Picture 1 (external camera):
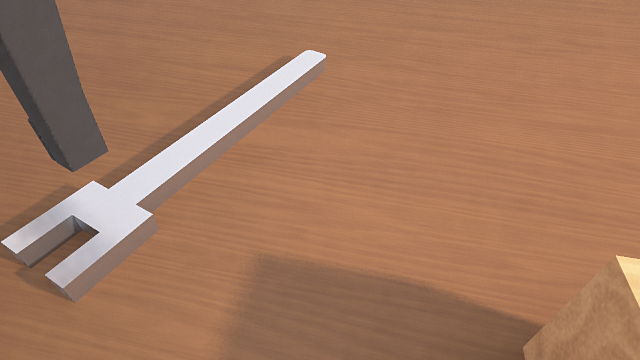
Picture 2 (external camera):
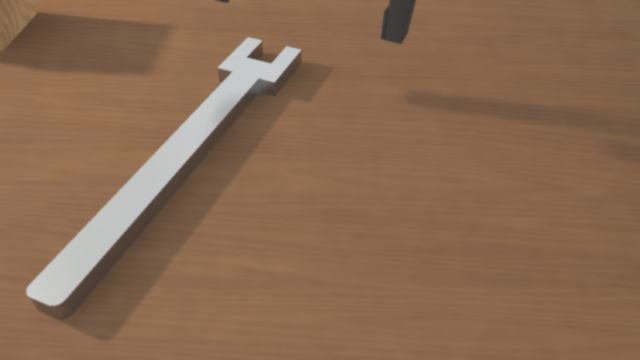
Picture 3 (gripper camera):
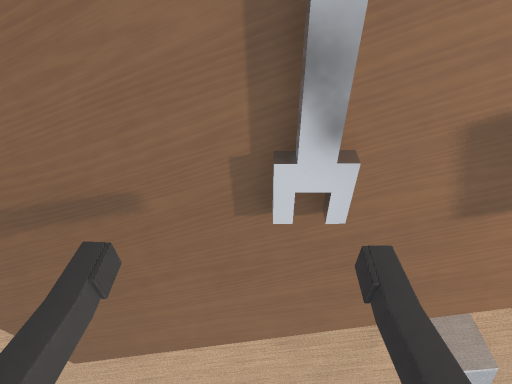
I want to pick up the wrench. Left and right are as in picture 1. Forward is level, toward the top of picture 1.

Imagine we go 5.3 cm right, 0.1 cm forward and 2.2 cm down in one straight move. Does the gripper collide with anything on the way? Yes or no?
No
